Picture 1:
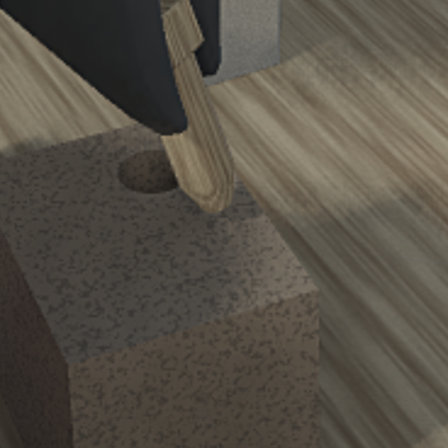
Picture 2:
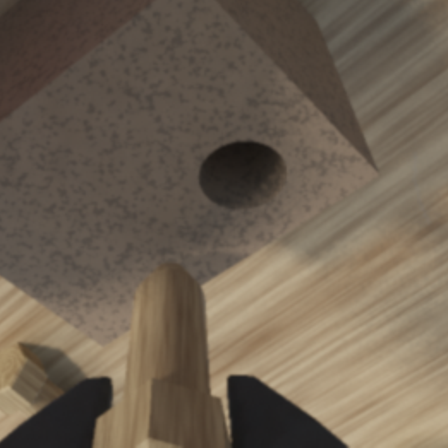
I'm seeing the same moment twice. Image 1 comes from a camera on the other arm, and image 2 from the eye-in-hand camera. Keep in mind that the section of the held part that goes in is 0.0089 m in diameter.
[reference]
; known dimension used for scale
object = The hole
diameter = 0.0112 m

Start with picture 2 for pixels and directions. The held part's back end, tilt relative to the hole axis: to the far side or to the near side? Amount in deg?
near side, 17°
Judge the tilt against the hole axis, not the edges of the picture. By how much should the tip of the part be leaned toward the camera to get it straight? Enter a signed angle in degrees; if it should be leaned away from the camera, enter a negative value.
17°
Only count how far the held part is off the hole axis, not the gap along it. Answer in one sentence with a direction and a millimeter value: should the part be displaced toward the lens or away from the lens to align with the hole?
It should be displaced 13 mm toward the lens.
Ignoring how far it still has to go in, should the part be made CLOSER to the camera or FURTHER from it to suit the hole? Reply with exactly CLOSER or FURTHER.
CLOSER
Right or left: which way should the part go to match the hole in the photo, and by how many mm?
Right, 10 mm
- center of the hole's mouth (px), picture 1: (153, 171)
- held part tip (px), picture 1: (217, 202)
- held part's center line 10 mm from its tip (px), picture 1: (196, 146)
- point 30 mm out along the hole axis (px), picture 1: (144, 7)
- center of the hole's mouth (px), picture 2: (242, 176)
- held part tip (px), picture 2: (170, 278)
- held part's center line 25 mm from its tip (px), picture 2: (166, 422)
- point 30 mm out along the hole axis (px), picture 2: (277, 397)
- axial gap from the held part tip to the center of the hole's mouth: 4 mm
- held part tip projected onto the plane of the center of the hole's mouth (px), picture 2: (169, 256)
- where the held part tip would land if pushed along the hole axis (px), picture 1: (218, 223)
